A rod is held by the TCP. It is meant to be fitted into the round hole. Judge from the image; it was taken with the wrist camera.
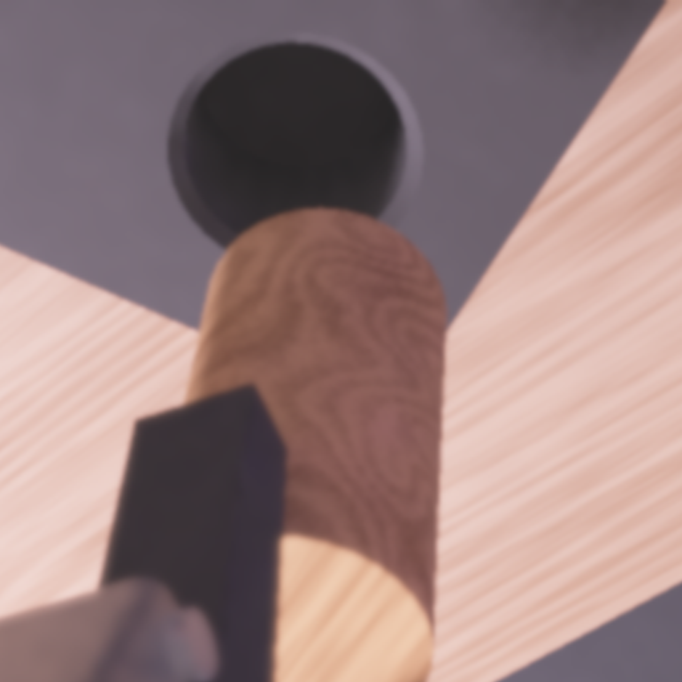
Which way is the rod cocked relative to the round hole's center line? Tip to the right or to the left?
Right
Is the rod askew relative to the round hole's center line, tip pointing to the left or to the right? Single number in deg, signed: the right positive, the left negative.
3.7
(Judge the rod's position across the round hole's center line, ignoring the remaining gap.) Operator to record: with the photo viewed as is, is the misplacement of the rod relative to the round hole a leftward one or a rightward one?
Rightward
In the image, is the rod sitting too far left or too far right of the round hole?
Right
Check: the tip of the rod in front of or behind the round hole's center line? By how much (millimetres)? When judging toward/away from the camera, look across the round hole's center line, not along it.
4.2 mm behind
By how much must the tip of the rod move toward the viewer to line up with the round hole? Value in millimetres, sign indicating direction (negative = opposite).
4.2
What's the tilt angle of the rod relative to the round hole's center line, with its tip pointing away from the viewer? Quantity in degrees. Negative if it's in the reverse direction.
-1.6
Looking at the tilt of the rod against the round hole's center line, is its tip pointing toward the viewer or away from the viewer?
Toward
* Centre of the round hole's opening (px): (295, 158)
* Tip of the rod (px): (327, 316)
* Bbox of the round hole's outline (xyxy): [182, 48, 407, 257]
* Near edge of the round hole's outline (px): (298, 48)
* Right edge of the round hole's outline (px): (407, 163)
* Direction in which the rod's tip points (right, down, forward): [0.07, -0.71, 0.70]
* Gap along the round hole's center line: 30.7 mm
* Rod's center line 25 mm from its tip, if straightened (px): (324, 444)
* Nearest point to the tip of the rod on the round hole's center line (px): (288, 283)
